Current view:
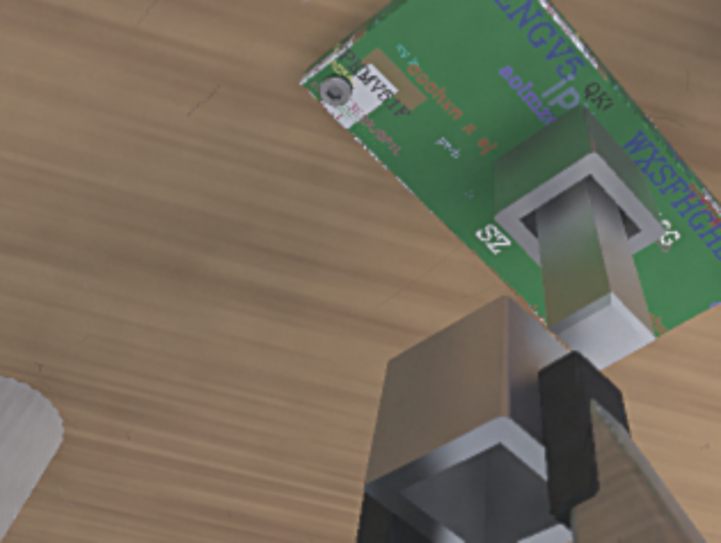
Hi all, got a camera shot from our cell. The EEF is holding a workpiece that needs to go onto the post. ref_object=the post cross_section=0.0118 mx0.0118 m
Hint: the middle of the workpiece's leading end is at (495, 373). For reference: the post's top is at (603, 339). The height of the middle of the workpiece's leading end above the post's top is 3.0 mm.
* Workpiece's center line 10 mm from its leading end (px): (493, 443)
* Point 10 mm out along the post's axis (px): (615, 403)
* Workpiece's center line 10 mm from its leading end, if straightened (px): (496, 441)
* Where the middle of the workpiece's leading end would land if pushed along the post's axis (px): (494, 355)

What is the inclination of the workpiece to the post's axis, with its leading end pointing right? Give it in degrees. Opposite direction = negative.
2

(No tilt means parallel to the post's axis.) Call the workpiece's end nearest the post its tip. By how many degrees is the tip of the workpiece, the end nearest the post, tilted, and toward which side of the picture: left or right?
2° to the right

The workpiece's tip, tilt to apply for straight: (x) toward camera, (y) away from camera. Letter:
y

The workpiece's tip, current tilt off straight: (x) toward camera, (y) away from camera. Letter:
x

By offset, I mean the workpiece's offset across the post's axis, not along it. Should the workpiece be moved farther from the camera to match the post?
No

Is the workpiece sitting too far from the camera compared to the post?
Yes
